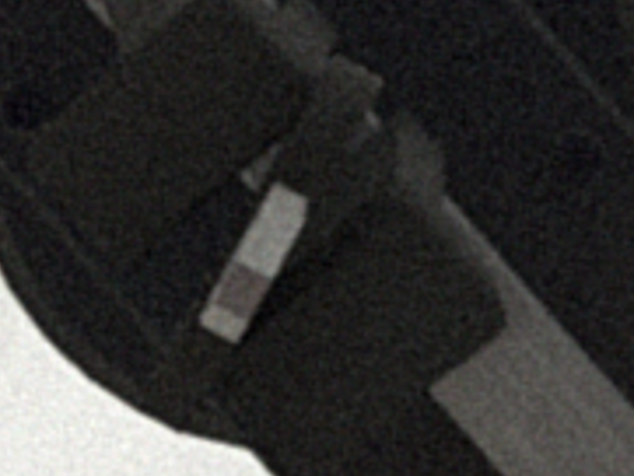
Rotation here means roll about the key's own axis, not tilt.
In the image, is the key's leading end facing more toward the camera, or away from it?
Toward
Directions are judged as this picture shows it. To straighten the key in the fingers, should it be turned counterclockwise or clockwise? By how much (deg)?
Clockwise, 19.8°
